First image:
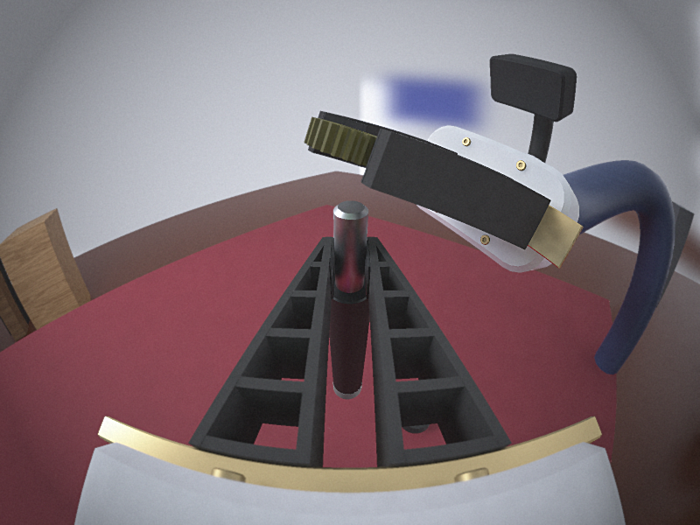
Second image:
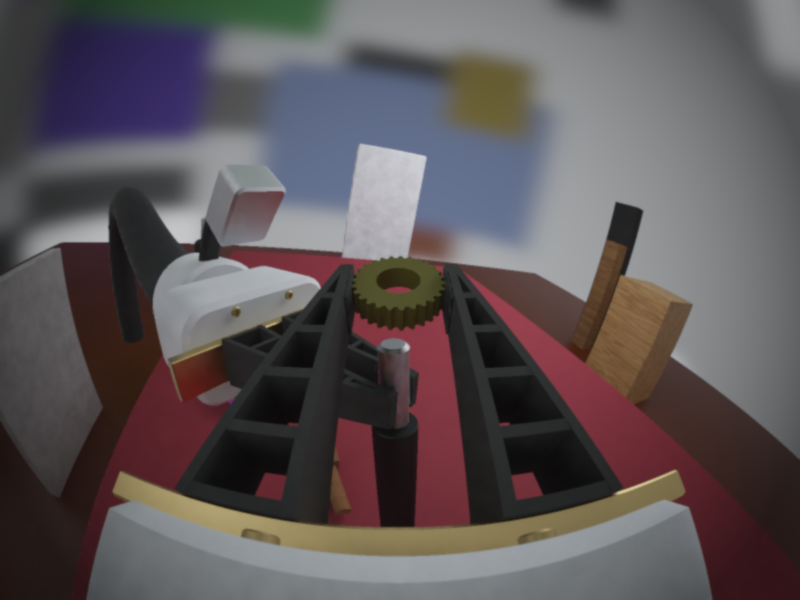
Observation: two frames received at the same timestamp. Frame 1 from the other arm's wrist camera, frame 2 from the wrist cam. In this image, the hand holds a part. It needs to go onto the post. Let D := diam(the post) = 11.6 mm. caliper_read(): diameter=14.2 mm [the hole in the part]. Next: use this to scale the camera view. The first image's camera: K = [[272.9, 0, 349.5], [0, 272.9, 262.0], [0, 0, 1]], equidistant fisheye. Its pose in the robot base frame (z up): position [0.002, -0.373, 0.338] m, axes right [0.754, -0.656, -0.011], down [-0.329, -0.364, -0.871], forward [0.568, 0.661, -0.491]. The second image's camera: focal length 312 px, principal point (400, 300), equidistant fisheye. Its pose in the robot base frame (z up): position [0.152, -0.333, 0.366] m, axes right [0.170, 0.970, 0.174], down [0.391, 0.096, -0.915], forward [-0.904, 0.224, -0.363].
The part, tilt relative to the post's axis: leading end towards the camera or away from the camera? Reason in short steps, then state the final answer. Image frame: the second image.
If it were straight, the part would be seen about 73° from end-on
It's seen about 52° from end-on
Its back end leans 73 - 52 = 21° towards the camera, so its leading end points away from the camera
So: away
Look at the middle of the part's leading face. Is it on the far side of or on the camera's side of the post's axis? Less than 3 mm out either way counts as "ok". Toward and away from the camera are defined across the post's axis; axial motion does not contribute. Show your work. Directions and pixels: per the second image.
The second image: leading end at (398, 299), post at (393, 343)
The first image: leading end at (352, 155), post at (351, 206)
Let g be the gap along the axis, d the offset away from the second image's camera, and s the offset to the right in the second image
s ≈ 2.0 mm
In the second image it looks 14.6 mm out along the axis: 0.91 g + 0.42 d = 14.6
In the first image it looks 0.0 mm across the axis (right is positive): -0.84 d - 0.54 s = 0.0
Solving: g = 16.6 mm, d = -1.3 mm
So: ok
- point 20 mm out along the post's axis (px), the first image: (352, 147)
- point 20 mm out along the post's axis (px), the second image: (392, 289)
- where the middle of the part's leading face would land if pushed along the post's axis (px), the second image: (398, 345)
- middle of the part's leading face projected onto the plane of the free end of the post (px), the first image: (351, 203)
